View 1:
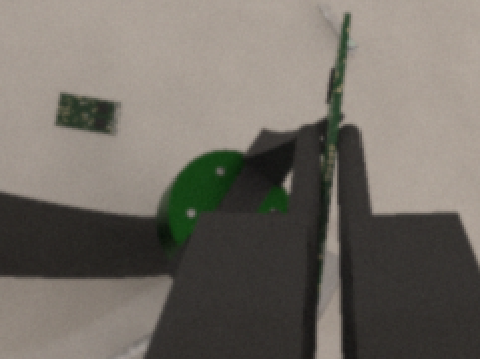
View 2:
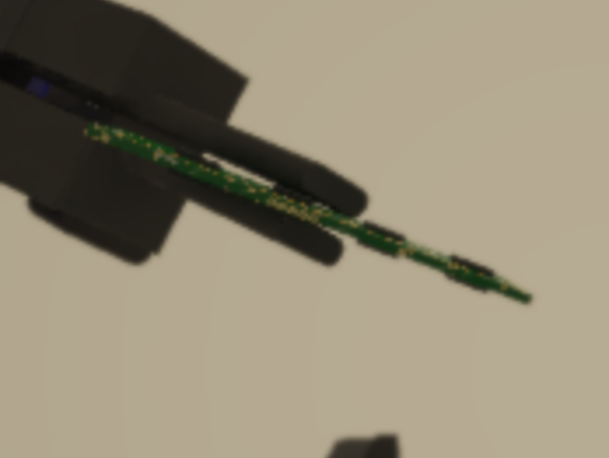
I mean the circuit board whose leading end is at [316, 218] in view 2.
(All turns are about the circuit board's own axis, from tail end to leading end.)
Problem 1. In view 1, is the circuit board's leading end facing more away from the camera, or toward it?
Away
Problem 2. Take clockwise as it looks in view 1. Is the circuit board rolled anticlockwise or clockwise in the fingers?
Clockwise
